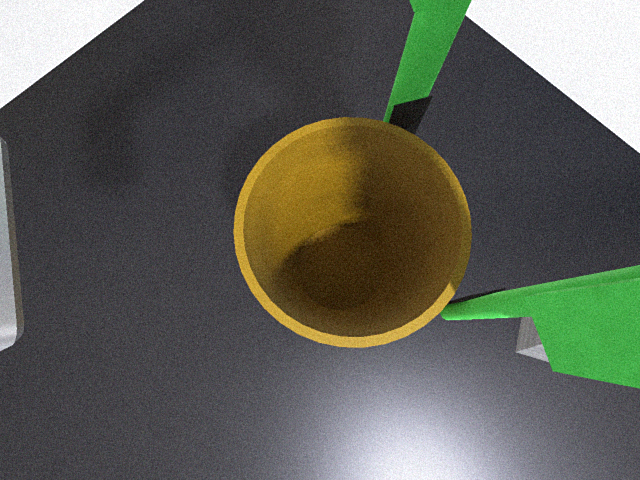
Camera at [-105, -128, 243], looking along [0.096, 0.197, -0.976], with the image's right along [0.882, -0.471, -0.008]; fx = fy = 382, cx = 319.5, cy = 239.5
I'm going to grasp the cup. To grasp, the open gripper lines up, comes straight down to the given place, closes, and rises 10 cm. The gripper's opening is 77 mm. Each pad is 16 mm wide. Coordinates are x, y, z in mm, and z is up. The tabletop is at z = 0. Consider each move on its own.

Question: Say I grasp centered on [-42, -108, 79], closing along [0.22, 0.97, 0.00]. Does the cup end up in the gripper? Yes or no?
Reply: No

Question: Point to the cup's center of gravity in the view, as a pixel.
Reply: [344, 253]

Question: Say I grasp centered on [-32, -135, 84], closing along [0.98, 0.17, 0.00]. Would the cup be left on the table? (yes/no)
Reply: yes

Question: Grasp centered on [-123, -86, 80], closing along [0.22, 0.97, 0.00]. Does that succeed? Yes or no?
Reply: No

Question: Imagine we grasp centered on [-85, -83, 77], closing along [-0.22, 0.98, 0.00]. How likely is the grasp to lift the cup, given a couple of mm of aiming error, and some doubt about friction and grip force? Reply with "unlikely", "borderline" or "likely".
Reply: likely

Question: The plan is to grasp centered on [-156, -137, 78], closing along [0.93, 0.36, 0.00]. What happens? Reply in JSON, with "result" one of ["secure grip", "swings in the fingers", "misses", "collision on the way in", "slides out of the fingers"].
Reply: {"result": "collision on the way in"}

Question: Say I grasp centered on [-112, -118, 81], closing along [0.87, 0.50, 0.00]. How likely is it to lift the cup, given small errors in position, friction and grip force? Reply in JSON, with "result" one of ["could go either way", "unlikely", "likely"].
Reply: {"result": "likely"}
